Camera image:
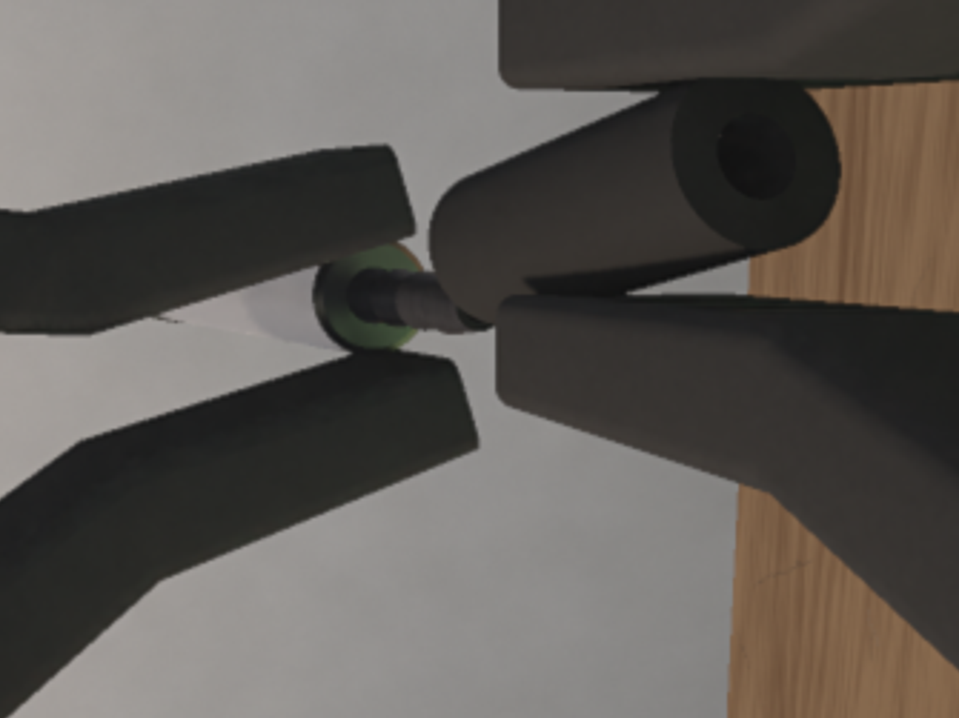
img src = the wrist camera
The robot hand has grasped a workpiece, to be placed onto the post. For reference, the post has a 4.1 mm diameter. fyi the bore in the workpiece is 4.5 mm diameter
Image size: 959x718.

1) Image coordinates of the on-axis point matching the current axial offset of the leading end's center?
(503,309)

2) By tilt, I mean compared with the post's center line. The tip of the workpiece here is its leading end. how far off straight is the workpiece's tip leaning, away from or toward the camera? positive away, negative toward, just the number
-6°

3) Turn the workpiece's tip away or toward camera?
away

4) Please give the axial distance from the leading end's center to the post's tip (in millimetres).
3.7 mm

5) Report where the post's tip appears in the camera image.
(480,306)

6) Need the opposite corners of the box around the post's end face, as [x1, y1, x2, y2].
[456, 281, 504, 331]

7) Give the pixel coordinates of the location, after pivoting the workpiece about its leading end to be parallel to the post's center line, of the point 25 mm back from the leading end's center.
(690,256)

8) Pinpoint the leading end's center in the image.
(498,248)

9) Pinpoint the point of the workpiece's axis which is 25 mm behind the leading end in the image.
(737,163)

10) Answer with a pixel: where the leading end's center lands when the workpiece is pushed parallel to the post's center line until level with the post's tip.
(474,247)

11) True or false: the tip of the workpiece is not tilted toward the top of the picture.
True

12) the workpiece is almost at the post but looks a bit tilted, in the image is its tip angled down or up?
its tip is angled down.

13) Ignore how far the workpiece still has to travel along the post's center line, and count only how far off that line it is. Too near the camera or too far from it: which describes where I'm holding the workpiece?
Too near the camera.

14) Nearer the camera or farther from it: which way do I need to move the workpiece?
Farther from it.
